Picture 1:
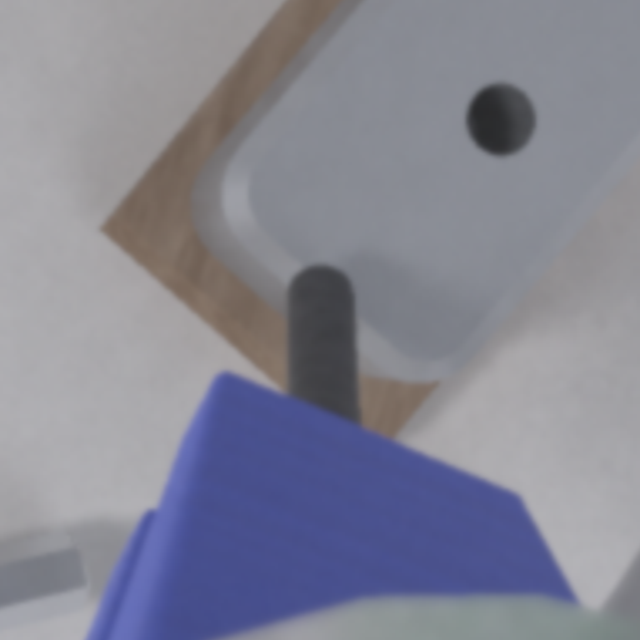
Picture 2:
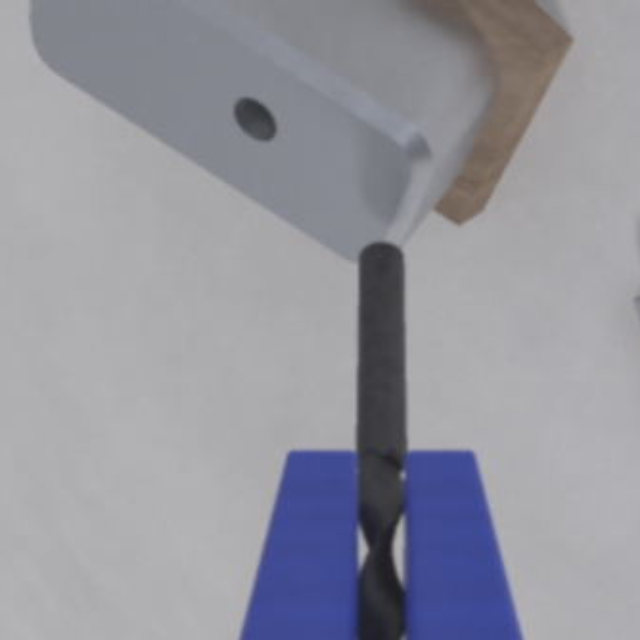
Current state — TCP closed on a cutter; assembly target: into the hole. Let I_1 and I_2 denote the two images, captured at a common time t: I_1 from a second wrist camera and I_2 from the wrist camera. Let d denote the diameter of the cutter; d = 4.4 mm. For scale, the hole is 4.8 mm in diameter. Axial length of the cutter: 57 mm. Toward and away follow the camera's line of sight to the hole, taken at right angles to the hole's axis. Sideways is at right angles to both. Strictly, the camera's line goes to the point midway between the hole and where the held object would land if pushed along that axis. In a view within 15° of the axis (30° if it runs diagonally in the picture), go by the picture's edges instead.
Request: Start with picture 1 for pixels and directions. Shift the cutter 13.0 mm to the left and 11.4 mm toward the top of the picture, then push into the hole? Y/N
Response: No. That move goes the wrong way. Swing the cutter's tail end 10 degrees to the right and 27 degrees toward the top of the picture, pivoting on its leading end. Move the cutter 13.0 mm to the right and 11.4 mm toward the top of the picture. Then guide it straight in.

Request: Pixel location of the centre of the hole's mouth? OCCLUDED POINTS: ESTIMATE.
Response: [501, 119]

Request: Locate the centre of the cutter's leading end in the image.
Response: [320, 292]

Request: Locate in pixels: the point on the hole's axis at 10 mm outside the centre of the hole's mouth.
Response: [546, 106]

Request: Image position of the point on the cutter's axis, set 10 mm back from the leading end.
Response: [322, 365]

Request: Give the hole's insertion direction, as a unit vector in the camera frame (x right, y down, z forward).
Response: [-0.19, -0.09, 0.98]

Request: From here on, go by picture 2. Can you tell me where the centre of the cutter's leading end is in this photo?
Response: [381, 255]

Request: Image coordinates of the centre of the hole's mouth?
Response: [254, 119]

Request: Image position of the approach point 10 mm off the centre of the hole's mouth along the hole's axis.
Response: [196, 181]

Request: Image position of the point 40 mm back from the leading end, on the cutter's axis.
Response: [381, 619]

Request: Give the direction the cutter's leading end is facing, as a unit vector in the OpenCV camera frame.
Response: [0.00, -0.78, 0.62]

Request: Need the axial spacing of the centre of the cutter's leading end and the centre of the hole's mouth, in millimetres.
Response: 3.6 mm

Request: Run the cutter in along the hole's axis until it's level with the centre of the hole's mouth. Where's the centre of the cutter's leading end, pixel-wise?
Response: [399, 232]

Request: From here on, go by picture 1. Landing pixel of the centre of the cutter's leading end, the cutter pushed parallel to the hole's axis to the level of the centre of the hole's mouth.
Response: [309, 292]
